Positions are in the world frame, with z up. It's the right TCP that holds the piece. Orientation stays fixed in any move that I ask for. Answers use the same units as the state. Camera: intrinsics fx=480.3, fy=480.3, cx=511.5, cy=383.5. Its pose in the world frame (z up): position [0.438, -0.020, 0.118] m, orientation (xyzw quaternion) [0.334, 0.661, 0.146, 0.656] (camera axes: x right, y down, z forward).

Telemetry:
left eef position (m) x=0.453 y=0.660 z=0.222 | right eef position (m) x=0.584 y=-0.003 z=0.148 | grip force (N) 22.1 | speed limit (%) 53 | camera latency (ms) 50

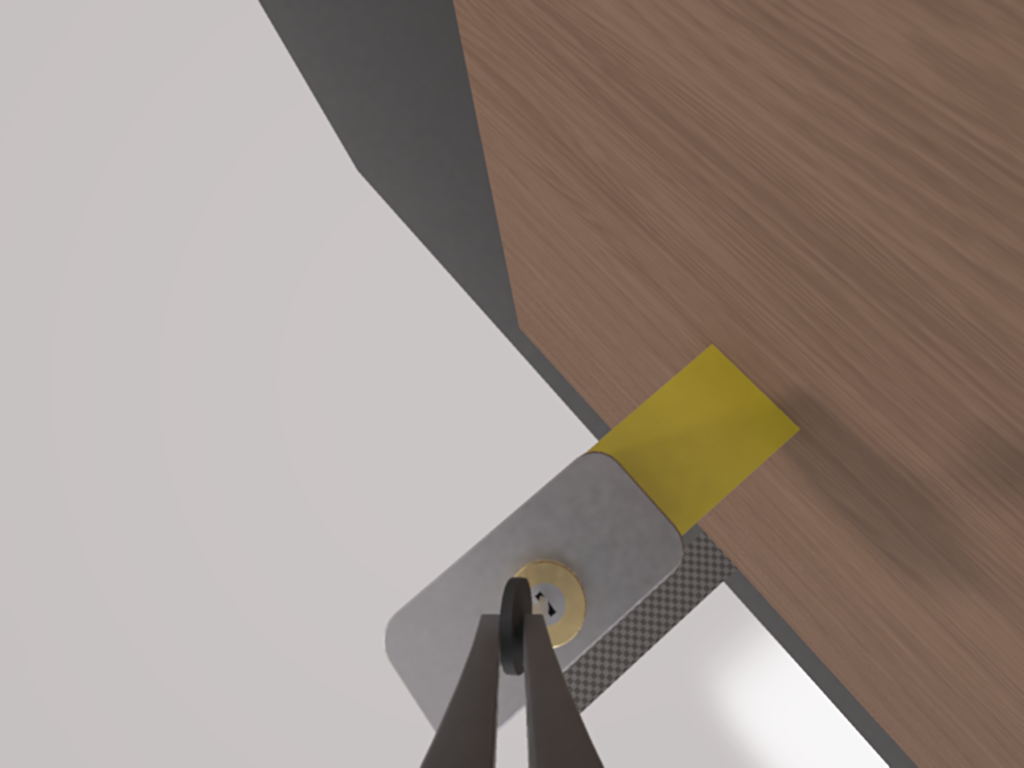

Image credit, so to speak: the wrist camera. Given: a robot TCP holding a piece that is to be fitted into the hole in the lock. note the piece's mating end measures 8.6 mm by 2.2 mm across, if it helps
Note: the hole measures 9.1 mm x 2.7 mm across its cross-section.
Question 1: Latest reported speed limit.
53%
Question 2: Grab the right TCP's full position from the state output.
x=0.584 y=-0.003 z=0.148
